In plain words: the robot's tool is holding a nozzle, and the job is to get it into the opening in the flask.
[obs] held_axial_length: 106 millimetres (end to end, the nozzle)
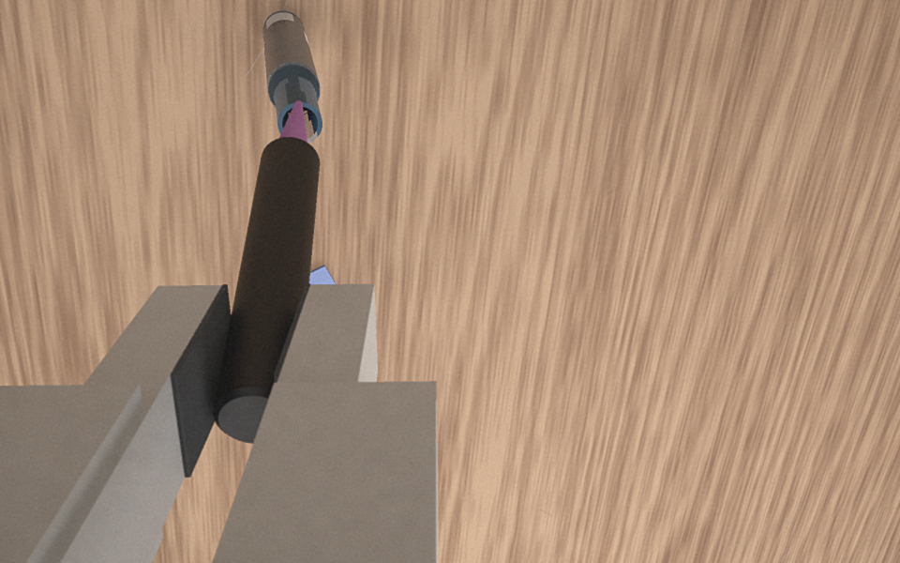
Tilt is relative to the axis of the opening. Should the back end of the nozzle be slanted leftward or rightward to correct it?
It should be slanted rightward.
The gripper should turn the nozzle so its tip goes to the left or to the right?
So the tip goes to the left.
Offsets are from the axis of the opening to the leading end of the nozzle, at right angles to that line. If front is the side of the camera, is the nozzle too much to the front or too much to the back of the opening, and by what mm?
Too much to the front, 14.6 mm.
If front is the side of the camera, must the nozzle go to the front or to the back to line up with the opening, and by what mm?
To the back, 14.6 mm.
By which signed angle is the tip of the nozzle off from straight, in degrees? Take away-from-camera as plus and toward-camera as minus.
-11°
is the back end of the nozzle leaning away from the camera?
yes
